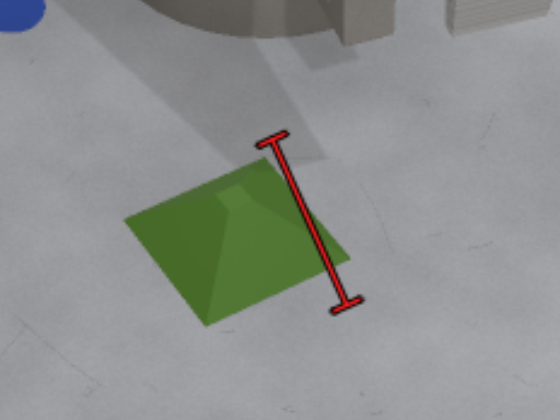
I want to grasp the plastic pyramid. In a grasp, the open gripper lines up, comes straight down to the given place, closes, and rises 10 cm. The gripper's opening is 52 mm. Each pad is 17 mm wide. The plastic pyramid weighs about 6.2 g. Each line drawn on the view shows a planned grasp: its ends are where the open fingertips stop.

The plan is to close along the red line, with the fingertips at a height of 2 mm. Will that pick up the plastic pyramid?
No
